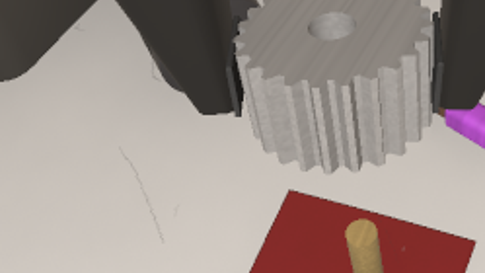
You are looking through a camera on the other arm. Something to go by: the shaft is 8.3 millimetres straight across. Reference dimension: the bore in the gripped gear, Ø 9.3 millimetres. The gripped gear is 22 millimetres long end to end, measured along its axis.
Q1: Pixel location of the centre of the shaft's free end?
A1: (361, 232)
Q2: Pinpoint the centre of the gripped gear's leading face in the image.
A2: (342, 110)
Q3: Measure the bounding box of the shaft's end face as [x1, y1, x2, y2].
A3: [345, 219, 377, 246]
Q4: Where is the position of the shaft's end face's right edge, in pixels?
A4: (377, 230)
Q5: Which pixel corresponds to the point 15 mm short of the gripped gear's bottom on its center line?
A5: (335, 53)
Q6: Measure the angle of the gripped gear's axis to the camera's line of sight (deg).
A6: 50
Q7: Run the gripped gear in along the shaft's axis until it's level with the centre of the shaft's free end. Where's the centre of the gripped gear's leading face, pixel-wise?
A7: (362, 224)
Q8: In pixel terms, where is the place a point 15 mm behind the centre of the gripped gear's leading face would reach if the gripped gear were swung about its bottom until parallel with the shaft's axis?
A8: (334, 62)
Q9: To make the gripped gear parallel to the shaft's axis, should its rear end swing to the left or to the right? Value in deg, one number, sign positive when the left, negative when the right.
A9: 2
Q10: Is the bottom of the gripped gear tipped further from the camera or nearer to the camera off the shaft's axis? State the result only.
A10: Nearer
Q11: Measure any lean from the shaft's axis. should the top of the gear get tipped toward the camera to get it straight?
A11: yes
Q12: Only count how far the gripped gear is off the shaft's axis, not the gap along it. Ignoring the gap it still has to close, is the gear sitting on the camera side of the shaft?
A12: No
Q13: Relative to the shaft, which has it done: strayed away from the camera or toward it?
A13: away
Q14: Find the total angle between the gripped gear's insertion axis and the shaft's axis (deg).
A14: 10
